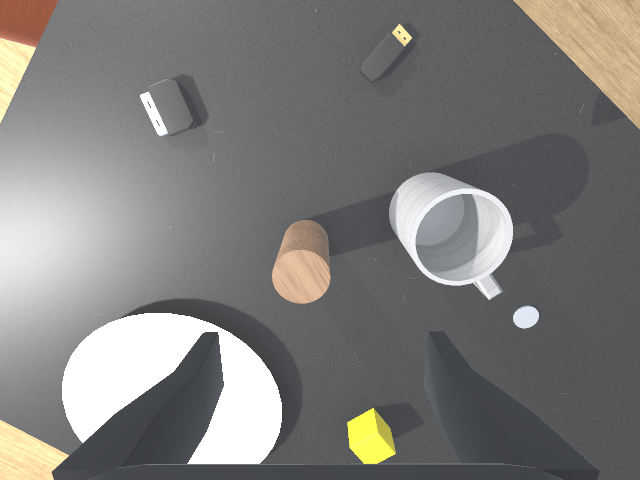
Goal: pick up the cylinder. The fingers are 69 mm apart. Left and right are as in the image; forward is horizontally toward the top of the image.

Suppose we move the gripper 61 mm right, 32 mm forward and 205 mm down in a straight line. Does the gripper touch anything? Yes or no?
Yes
